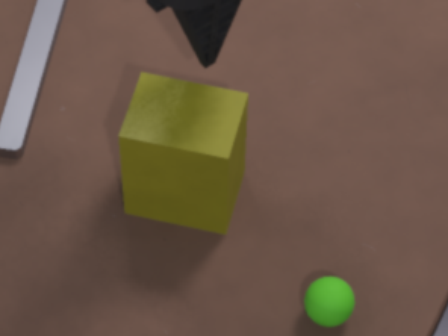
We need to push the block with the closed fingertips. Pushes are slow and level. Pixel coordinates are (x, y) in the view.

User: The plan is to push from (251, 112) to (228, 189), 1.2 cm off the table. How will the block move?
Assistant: It slides, and turns clockwise by about 55° (seen from above).
